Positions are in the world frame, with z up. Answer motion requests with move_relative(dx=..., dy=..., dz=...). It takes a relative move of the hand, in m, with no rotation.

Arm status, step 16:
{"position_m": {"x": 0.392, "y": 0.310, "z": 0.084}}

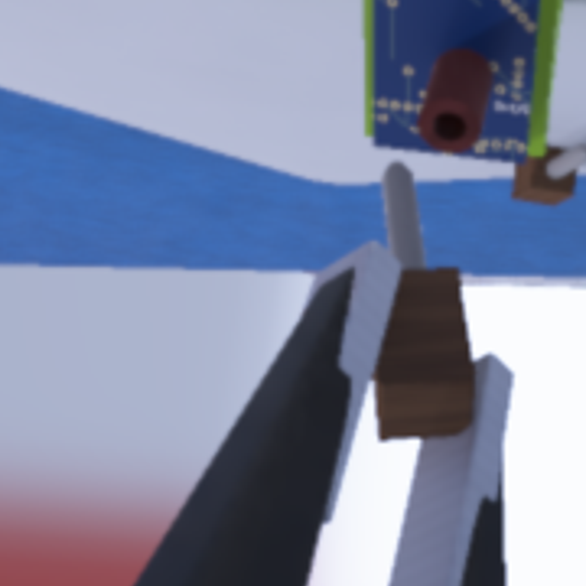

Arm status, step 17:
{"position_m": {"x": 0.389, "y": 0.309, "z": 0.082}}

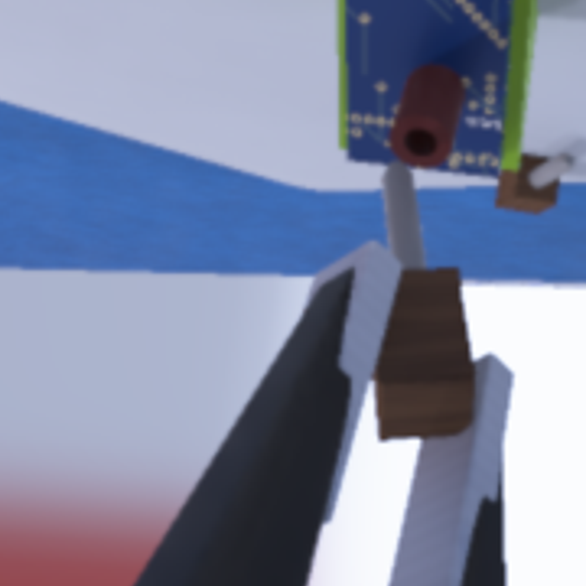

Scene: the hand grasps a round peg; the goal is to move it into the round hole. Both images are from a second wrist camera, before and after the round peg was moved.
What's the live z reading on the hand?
0.082 m

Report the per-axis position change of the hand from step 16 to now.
{"x": -0.003, "y": -0.001, "z": -0.002}
